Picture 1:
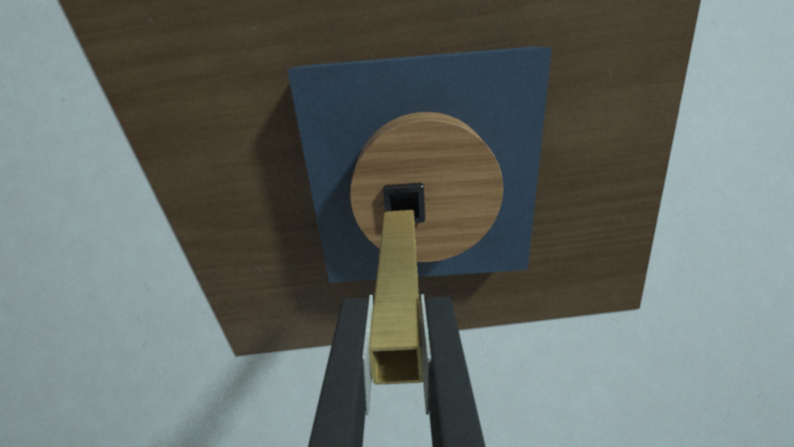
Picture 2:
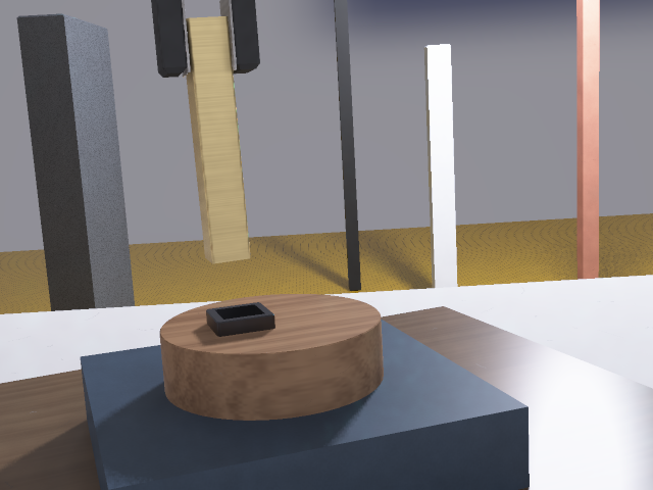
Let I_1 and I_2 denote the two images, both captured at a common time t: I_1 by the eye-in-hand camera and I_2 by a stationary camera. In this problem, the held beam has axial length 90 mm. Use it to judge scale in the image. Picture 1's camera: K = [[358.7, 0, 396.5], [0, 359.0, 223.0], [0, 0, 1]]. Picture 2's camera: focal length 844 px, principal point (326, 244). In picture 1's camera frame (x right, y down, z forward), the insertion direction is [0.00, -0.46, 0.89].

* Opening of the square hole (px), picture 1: (404, 206)
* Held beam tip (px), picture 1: (399, 224)
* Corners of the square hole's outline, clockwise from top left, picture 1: (388, 193), (418, 191), (419, 218), (391, 220)
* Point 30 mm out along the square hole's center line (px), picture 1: (406, 231)
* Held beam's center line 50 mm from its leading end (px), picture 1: (398, 283)
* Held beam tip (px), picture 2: (227, 257)
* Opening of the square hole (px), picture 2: (239, 311)
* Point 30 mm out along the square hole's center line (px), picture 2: (233, 236)
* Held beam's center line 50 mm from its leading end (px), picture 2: (214, 127)
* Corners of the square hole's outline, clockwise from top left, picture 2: (214, 309), (254, 304), (265, 313), (223, 319)
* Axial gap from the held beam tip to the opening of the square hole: 21.9 mm
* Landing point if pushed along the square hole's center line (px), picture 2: (231, 312)
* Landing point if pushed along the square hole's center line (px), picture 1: (399, 206)

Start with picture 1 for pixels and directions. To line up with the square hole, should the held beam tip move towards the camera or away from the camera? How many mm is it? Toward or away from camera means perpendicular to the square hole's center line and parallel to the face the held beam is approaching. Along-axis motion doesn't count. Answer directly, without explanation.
0.0 mm

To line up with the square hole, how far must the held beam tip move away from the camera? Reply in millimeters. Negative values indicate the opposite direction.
0.0

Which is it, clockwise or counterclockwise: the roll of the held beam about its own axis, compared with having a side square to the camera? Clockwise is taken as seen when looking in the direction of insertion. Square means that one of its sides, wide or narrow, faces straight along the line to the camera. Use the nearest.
Counterclockwise

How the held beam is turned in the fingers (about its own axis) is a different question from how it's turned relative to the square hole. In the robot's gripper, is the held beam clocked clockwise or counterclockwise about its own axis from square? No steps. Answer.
Counterclockwise

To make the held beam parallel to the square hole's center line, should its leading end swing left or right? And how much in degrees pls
Left, 1°

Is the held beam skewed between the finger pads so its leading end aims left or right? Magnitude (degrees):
Right, 1°

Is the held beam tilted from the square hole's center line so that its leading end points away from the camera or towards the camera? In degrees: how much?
0°

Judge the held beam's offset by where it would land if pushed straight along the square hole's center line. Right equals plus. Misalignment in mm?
-3.0 mm

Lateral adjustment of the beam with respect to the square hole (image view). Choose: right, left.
Right
